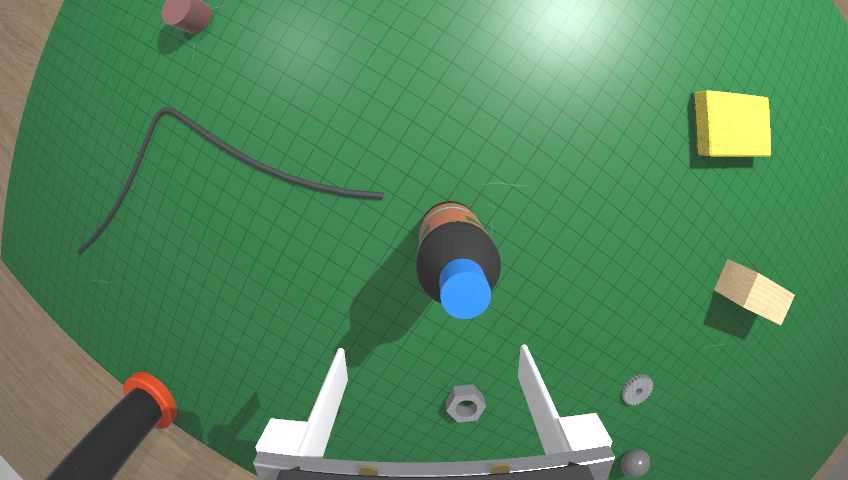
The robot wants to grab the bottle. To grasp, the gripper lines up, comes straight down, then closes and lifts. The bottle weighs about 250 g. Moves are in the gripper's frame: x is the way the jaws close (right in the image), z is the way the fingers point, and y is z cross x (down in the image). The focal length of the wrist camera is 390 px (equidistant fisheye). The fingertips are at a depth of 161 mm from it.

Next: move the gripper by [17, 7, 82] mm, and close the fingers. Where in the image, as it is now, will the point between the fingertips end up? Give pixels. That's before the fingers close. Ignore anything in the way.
[458, 304]

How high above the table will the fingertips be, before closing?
144 mm

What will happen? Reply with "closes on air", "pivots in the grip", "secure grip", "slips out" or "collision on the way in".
slips out
